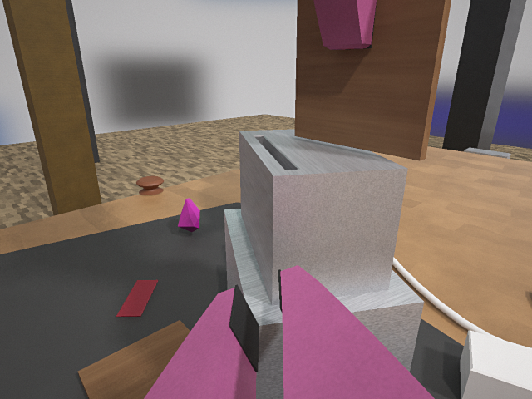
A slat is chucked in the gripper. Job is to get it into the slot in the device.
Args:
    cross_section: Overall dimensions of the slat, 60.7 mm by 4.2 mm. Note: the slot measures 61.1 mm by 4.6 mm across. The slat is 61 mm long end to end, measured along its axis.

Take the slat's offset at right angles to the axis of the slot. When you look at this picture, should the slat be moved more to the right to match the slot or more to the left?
left
